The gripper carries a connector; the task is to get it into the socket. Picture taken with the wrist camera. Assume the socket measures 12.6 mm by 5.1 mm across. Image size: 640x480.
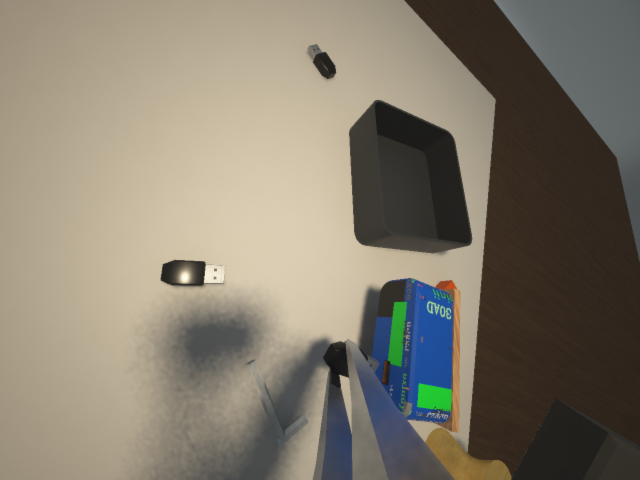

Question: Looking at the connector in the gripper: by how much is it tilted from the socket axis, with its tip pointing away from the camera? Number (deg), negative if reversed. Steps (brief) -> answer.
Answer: If it were straight, the connector would be seen about 50° from end-on
It's seen about 46° from end-on
Its back end leans 50 - 46 = 4° nearer to the camera, so its tip points further from the camera
Answer: 4
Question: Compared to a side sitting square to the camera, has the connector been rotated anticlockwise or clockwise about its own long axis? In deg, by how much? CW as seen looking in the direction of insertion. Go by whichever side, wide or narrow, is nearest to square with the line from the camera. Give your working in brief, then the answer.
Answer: Across its tip, its midline runs from [368, 378] to [377, 361]
Square to the camera, that would run from [371, 380] to [375, 359]
So it's rolled about 24° clockwise
Answer: 24 degrees clockwise
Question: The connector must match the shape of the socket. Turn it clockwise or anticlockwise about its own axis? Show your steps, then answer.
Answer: Across its tip, its midline runs from [368, 378] to [377, 361]
Matched to the socket, that would run from [371, 380] to [375, 359]
So it's rolled about 25° clockwise
Answer: Anticlockwise
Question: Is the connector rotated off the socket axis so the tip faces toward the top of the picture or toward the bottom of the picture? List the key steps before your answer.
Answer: Tip at [373, 369]
30 mm back along its center line: [335, 356]
If it were straight, that would be at [332, 361]
The difference has a component of 6.0 px toward the top of the picture
At about 1.91 px/mm, that's 6.0 / 1.91 = 3.1 mm
Its back end leans asin(3.1 / 30) = 6° that way, so its tip points toward the bottom of the picture
Answer: Down
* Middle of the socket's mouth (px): [386, 372]
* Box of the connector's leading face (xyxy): [366, 358, 380, 380]
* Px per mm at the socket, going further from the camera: 1.1
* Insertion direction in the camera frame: [0.87, 0.35, 0.36]
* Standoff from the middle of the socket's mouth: 8.7 mm
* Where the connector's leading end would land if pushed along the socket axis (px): [384, 371]
